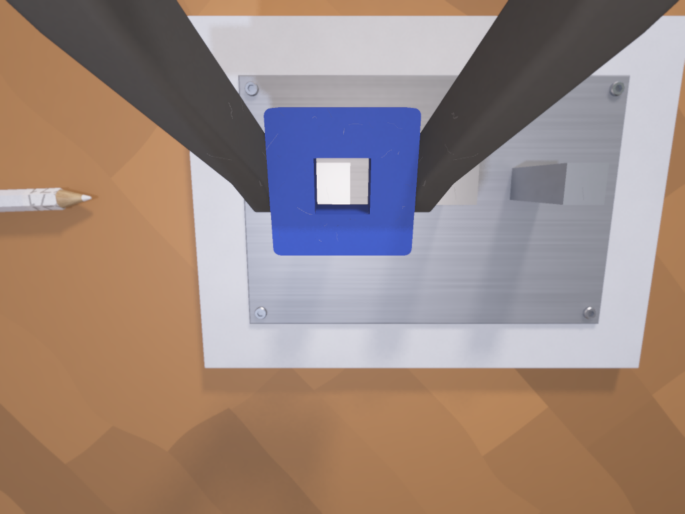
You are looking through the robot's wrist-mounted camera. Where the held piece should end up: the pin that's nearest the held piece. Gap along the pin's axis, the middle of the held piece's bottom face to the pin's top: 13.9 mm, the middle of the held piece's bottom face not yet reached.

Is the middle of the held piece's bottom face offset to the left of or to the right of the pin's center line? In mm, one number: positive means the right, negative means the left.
4
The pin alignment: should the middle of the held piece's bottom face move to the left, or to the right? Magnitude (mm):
4 mm left
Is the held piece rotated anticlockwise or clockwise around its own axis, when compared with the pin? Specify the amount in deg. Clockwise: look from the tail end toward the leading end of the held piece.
0°
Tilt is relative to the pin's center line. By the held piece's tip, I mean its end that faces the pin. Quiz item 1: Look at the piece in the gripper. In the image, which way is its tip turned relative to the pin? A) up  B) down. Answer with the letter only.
A
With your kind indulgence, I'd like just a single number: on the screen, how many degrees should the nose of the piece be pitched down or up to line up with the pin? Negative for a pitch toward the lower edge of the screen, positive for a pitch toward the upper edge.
-11°
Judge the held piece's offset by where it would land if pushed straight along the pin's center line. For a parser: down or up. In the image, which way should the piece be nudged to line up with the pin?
down
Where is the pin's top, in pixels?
(329, 184)
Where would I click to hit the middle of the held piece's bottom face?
(342, 178)
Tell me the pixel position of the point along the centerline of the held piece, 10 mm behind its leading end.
(342, 186)
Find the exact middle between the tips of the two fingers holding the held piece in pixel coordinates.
(342, 187)
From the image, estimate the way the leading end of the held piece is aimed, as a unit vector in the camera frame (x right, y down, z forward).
[0.00, -0.37, 0.93]
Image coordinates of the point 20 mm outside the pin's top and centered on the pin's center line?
(326, 183)
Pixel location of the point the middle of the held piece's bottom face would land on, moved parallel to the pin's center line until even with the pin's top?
(342, 179)
